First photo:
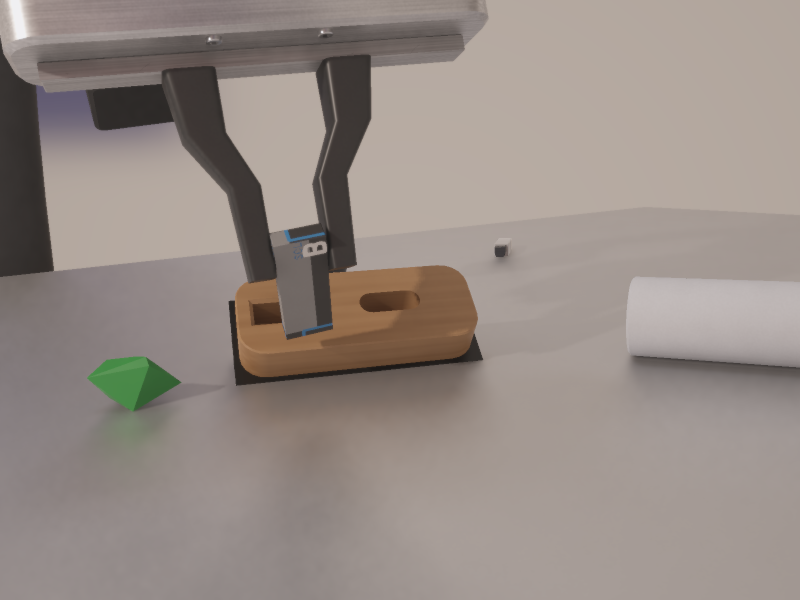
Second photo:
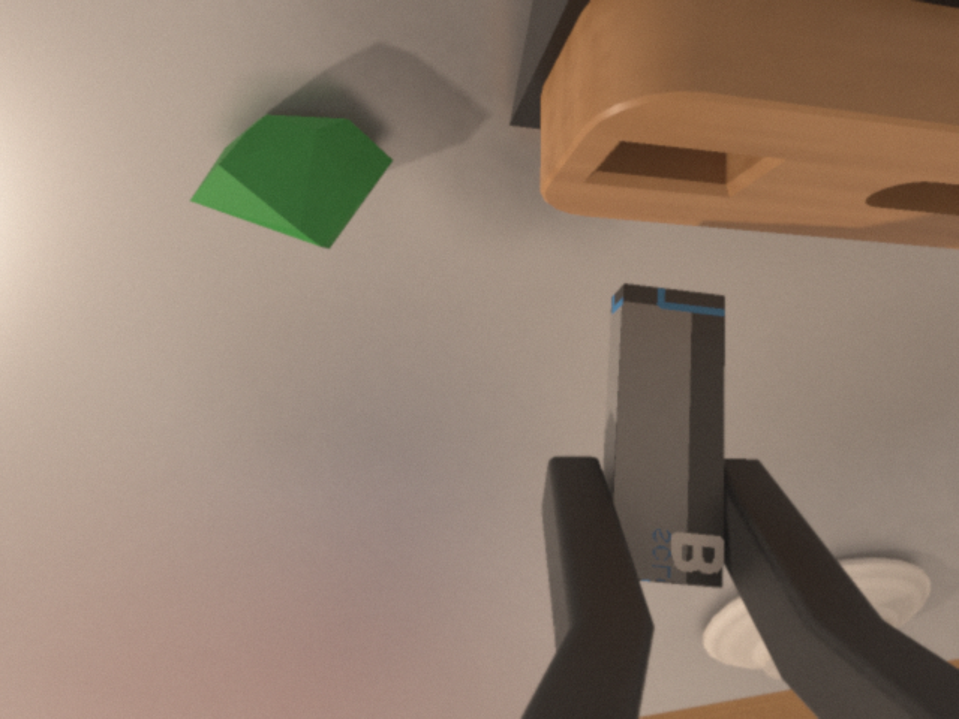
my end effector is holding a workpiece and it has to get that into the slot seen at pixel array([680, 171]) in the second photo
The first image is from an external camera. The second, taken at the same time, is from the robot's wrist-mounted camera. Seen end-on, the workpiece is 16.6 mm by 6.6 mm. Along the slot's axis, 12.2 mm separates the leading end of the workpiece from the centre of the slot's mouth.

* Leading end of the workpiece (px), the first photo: [307, 328]
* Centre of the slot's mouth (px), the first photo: [280, 310]
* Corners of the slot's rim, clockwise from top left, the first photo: [252, 301], [305, 297], [309, 318], [254, 323]
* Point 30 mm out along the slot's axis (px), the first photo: [280, 256]
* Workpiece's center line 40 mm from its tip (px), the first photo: [298, 245]
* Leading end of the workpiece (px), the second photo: [667, 295]
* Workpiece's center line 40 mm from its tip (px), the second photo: [659, 547]
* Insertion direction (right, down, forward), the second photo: [0.02, -0.99, 0.14]
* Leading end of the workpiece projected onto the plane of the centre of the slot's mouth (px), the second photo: [665, 224]
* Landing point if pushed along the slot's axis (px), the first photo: [307, 348]
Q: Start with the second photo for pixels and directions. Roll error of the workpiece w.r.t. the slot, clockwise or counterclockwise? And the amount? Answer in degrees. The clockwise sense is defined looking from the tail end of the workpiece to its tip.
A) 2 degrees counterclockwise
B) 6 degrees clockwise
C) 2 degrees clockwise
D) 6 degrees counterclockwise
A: D
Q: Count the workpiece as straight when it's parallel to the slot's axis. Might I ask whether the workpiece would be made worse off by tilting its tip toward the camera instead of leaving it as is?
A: No
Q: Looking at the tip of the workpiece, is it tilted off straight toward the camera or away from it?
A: Away
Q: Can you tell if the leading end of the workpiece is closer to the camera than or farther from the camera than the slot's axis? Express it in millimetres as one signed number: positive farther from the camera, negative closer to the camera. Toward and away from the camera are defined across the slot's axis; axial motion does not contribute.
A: 20
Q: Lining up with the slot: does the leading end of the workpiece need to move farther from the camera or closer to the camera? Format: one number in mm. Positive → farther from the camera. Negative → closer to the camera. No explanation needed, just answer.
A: -20
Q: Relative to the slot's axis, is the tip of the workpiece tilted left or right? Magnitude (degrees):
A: Right, 3 degrees
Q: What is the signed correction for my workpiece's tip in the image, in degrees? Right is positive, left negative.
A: -3°
